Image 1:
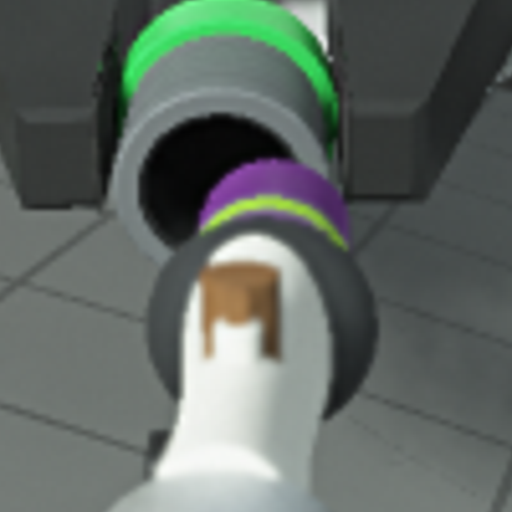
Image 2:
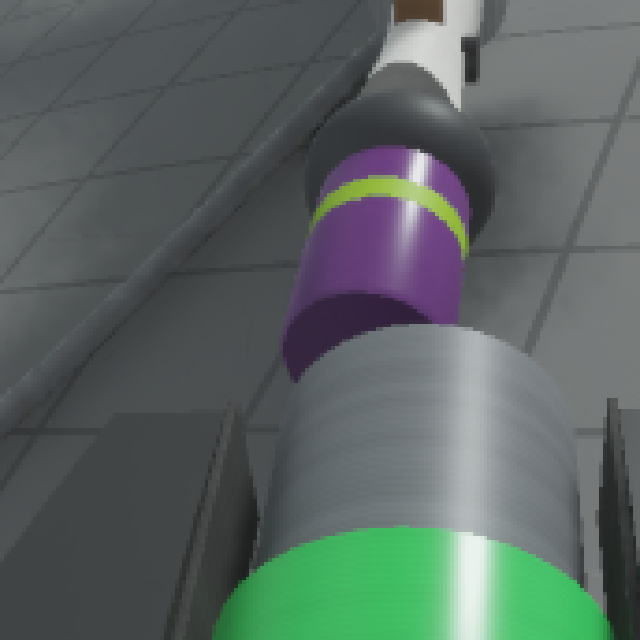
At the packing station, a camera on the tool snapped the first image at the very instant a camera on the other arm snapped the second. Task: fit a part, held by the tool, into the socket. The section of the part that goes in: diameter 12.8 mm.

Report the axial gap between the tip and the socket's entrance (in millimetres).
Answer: 9

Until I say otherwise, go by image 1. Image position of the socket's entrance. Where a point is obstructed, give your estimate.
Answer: (221, 190)

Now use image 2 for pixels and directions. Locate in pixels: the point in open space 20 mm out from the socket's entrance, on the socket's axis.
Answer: (438, 276)

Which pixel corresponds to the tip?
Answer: (365, 358)

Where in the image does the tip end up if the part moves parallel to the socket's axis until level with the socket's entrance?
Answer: (354, 442)

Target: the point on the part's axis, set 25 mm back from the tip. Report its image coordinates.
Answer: (401, 174)

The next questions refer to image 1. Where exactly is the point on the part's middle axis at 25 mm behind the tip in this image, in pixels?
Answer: (260, 334)

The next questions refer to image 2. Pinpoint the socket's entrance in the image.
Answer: (428, 440)

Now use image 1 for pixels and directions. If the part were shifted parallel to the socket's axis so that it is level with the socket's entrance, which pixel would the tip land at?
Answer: (275, 190)

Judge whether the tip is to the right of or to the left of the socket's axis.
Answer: Right

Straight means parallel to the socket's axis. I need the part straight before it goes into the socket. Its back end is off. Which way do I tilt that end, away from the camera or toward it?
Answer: Away from the camera.

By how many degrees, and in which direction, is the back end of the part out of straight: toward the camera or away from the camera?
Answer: 3.9°, toward the camera

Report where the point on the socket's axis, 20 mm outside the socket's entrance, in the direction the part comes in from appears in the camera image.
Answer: (215, 277)

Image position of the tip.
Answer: (276, 228)

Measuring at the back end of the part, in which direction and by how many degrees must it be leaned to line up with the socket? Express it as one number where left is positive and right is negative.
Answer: -2.9°

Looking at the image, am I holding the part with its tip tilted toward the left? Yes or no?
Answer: No
